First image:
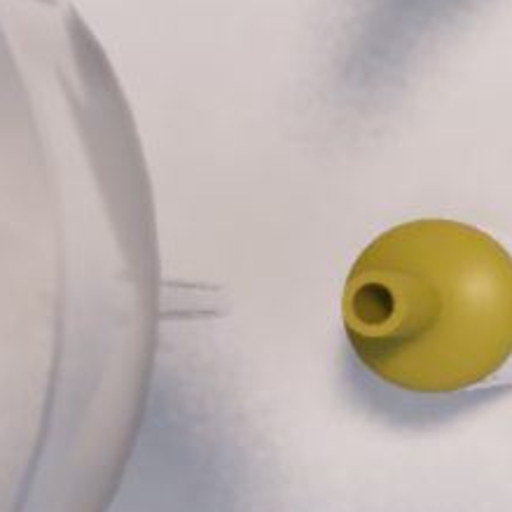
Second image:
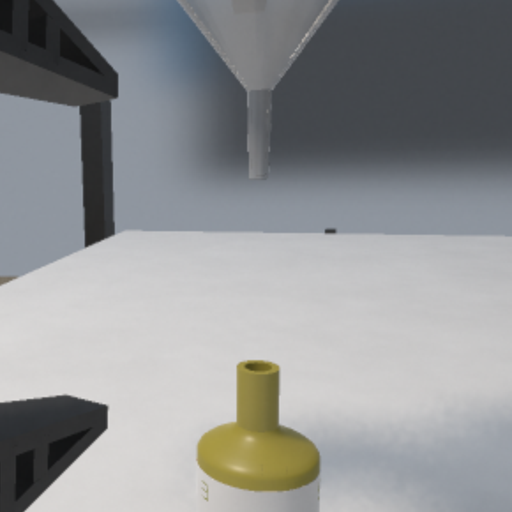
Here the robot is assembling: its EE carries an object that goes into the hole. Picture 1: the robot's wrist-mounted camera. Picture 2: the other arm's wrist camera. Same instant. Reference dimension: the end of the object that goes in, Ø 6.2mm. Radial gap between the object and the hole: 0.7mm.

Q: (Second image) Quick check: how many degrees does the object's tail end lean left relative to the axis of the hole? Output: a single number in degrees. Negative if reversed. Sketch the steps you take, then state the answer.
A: Tip at (258,178)
30 mm back along its center line: (260,60)
If it were straight, that would be at (260,60)
The difference has a component of 0.0 px left
At about 4.06 px/mm, that's 0.0 / 4.06 = 0.0 mm
Its tail end leans asin(0.0 / 30) = 0° that way
So: 0
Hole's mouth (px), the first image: (373,304)
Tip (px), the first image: (219,300)
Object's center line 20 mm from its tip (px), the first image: (133,298)
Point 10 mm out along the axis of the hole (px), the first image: (348,303)
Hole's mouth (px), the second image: (258,366)
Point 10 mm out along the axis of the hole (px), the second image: (258,332)
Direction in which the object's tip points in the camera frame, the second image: [0.04, 0.98, 0.18]
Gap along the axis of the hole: 52.0 mm
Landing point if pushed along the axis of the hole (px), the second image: (256,366)
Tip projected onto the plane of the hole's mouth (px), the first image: (375,305)
